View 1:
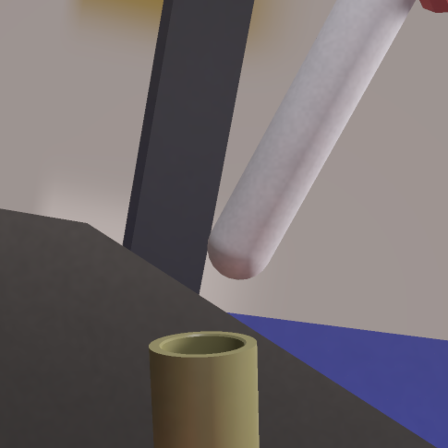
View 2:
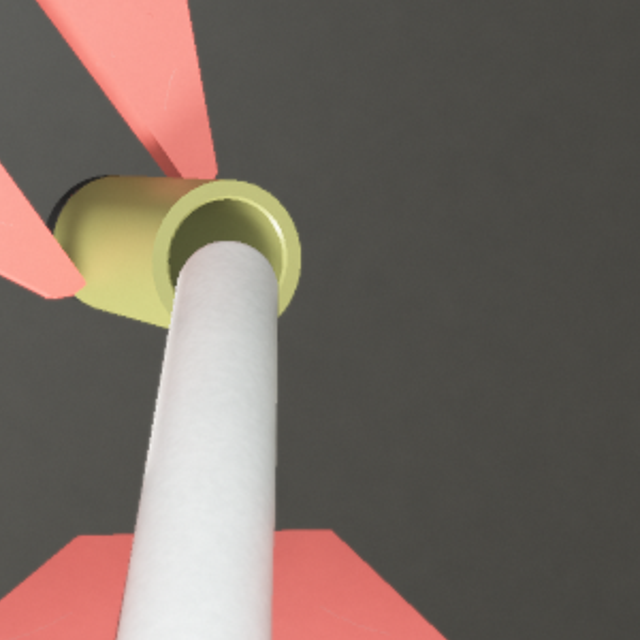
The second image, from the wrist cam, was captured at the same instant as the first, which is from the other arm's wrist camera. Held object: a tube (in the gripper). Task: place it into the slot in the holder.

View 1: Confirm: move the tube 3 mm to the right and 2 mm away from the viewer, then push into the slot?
No. That move goes the wrong way. Tilt the tube's rear end 30° to the left, pivoting on its leading end. Shift the tube 3 mm to the left and 2 mm away from the viewer. Then slide it straight in.
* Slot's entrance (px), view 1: (203, 343)
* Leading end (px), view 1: (224, 275)
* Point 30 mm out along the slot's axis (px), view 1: (195, 138)
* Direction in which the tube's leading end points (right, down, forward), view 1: [-0.49, 0.86, 0.15]
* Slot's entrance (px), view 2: (228, 260)
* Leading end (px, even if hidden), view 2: (229, 272)
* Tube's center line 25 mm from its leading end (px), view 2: (218, 394)
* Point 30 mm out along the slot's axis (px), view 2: (363, 282)
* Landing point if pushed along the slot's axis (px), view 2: (188, 265)
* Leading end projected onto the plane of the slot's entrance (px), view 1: (226, 346)
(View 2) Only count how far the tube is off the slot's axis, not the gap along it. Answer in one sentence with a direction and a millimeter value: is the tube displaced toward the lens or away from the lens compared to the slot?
It is displaced 4 mm toward the lens.
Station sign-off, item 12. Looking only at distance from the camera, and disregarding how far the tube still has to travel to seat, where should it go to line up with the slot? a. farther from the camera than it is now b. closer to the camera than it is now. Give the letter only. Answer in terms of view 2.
a
